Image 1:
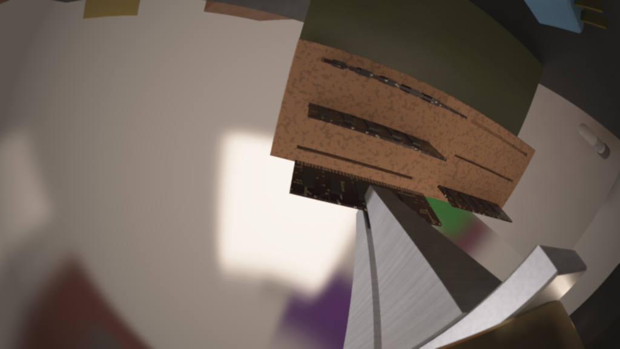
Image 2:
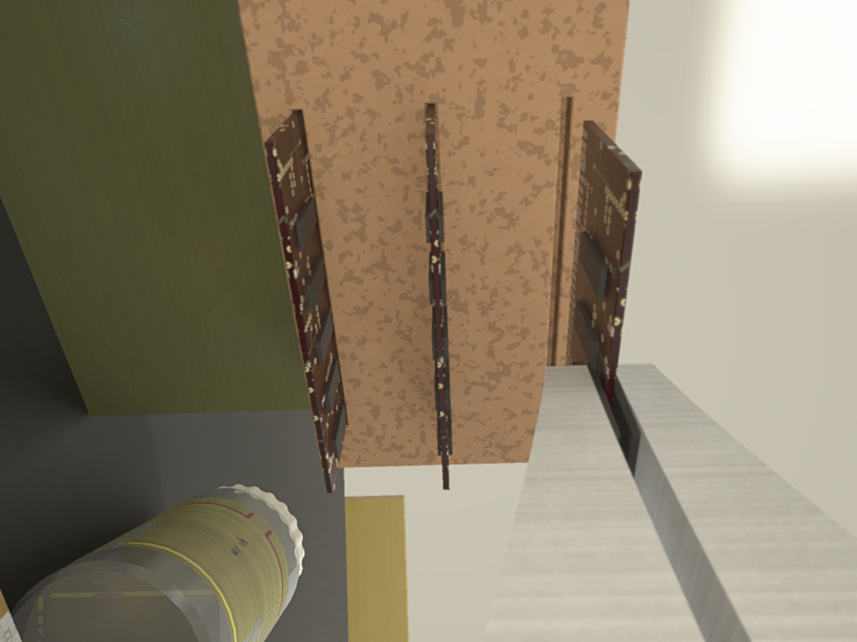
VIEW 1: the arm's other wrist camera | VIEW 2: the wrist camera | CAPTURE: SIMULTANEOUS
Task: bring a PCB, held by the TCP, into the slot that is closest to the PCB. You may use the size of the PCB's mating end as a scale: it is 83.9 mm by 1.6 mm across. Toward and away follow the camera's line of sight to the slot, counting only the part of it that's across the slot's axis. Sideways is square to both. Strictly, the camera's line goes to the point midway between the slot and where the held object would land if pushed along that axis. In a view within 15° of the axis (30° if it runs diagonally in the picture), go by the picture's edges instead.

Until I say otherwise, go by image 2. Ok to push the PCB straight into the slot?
Yes. It's lined up and straight, so push it straight in.
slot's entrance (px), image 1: (359,163)
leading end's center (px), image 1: (364,178)
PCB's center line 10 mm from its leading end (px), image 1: (368,188)
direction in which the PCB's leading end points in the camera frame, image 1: [0.01, -0.51, 0.86]
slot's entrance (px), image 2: (556,281)
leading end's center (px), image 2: (571,323)
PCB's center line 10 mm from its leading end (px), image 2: (581,348)
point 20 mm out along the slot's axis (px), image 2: (571,324)
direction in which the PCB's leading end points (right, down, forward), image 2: [0.01, -0.50, 0.86]
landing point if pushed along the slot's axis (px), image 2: (556,281)
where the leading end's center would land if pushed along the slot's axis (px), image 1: (359,163)
